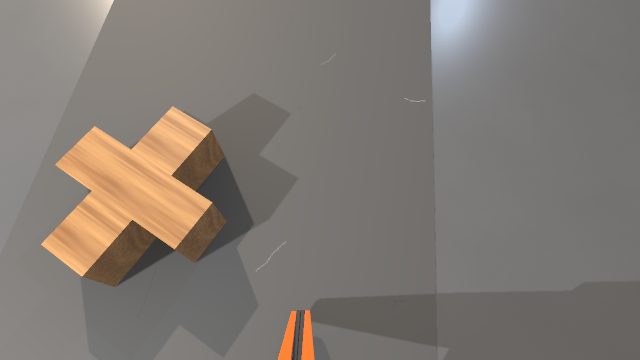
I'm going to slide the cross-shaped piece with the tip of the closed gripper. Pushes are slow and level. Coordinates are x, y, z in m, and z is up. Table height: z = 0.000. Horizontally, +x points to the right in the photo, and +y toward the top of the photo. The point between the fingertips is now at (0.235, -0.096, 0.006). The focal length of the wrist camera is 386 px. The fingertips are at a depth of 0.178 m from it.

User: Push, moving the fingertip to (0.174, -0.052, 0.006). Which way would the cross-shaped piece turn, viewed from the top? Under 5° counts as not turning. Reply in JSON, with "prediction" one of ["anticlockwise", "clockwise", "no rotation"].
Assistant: {"prediction": "no rotation"}
